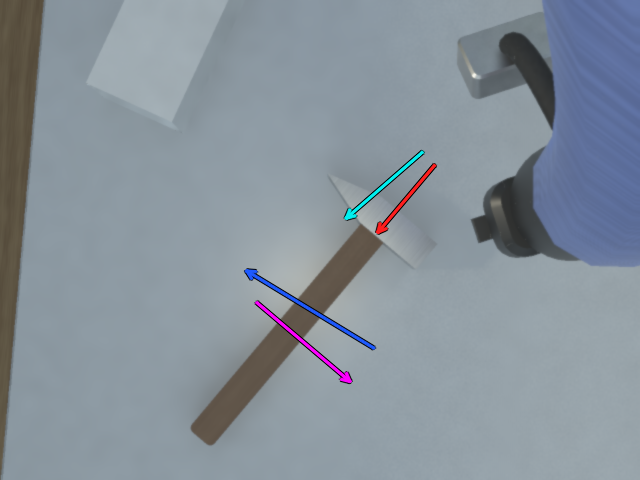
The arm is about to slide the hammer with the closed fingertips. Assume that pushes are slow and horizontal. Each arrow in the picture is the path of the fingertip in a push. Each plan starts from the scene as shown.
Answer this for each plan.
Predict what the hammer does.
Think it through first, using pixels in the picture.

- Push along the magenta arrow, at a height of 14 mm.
Center of mass: [373, 237]
Path: [256, 302] to [349, 381]
Looking along the push, its line passes 88 mm right of the center of mass.
Pushing on the right turns it counterclockwise.
Answer: It slides, and turns counterclockwise by about 35° (seen from above).

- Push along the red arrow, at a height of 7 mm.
Center of mass: [373, 237]
Path: [434, 165] to [377, 232]
The line of the push goes through the center of mass.
That leaves almost no lever to turn it.
Answer: It slides along with almost no turn.
